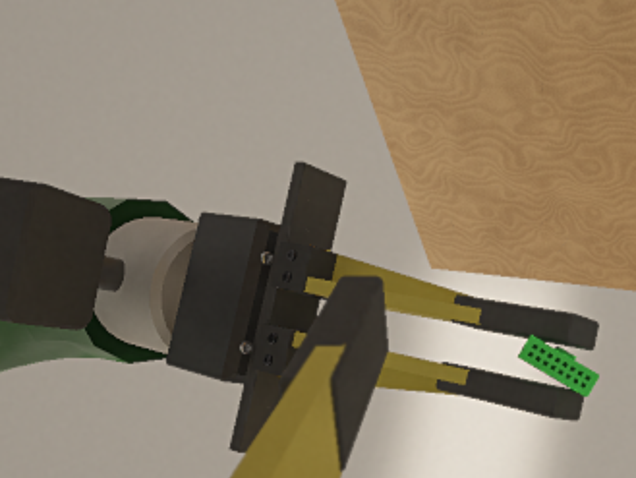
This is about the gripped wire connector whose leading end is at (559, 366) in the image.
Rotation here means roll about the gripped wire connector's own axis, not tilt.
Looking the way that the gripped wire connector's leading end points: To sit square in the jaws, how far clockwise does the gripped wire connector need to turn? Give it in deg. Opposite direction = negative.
18.5
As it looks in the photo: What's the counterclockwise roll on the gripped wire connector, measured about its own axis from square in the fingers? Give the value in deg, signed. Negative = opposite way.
-18.5
